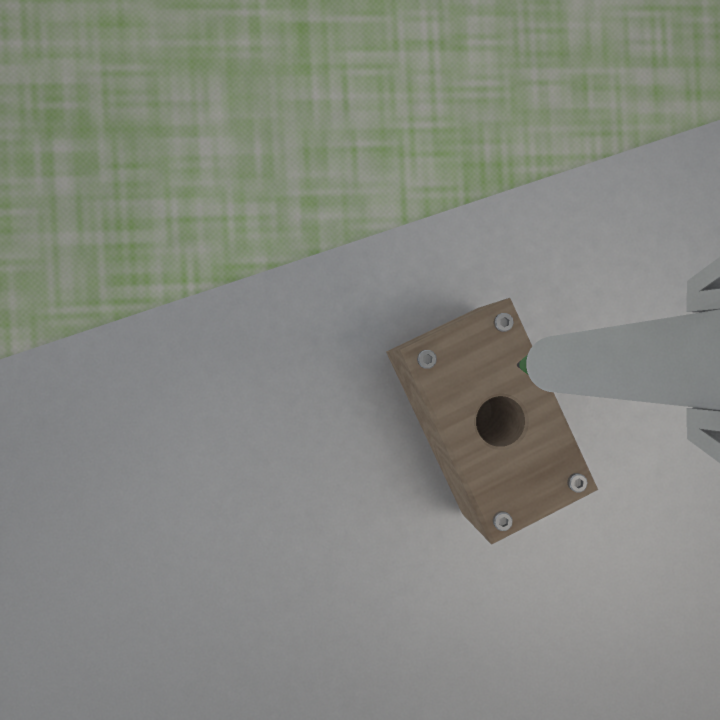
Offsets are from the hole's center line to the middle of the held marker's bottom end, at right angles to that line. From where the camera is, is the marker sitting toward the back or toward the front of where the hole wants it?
front
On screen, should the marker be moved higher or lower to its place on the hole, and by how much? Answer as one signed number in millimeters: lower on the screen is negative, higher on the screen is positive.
-15.3 mm
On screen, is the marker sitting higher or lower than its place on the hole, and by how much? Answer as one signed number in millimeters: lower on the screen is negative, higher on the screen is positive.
+15.3 mm
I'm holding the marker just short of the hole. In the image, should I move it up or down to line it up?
down
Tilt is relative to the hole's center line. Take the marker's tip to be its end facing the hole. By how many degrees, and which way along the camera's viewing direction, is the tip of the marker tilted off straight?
3° away from the camera
